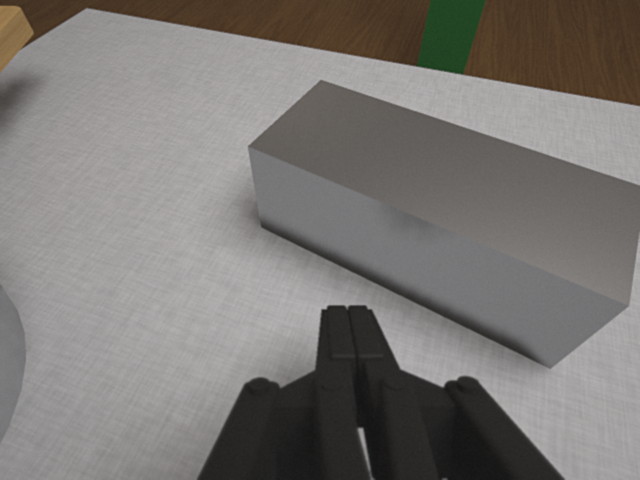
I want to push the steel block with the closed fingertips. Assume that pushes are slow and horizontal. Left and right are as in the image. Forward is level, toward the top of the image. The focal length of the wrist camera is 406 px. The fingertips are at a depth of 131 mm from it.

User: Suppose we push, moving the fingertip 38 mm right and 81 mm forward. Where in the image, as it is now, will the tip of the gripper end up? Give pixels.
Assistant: (424, 166)

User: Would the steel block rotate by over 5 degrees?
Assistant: Yes.
